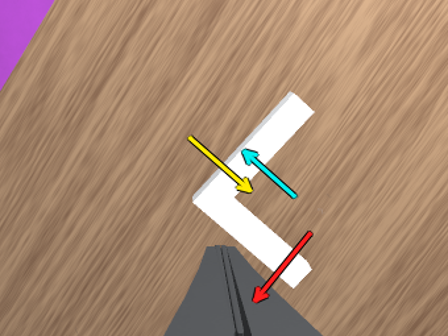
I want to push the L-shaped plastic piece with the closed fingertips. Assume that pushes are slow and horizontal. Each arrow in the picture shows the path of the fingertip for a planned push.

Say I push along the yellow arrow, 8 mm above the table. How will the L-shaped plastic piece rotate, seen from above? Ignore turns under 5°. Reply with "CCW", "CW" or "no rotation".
no rotation
